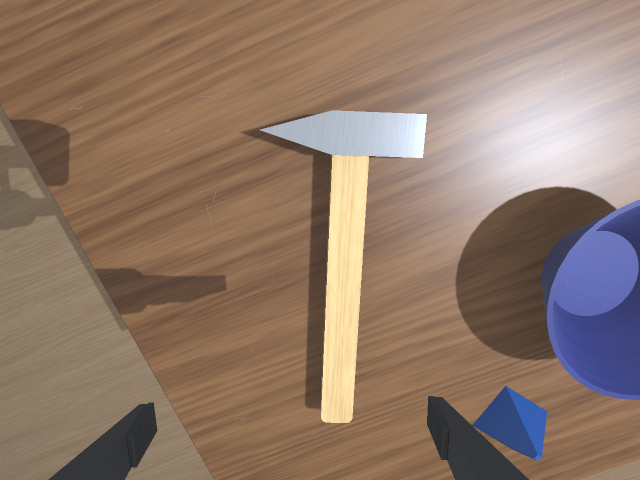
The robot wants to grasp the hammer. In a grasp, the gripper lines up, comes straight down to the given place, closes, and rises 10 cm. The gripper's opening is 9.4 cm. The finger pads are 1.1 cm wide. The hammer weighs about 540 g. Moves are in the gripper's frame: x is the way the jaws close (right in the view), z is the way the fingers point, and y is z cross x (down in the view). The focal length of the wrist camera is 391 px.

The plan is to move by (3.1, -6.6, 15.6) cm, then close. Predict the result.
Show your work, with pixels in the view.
Open fingertips: (279, 183) and (413, 181)
Their height above the table: 1.0 cm
Way in: clear.
The fingers overlap it by 1.1 cm from their tips.
Width at the pads: 2.4 cm
Once gripped, the pads press on it head-on.
Weight: about 540 g
Center of mass: (354, 154), 1.9 cm horizontally from the middle of where it's gripped
The pads can hold that.
Answer: It's held firmly, and lifts cleanly.

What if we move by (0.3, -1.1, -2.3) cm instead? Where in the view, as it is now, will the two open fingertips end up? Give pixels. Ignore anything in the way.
(128, 437) and (461, 429)

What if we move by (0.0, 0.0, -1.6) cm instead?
(134, 452) and (442, 444)

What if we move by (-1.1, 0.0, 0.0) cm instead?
(123, 416) and (394, 410)

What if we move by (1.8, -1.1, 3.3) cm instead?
(228, 340) and (449, 336)

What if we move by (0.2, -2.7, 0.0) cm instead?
(153, 346) and (436, 339)

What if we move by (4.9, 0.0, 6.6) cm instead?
(303, 328) and (486, 324)

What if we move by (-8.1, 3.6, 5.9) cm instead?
(50, 404) and (234, 400)

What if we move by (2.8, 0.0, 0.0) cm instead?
(236, 414) and (506, 408)
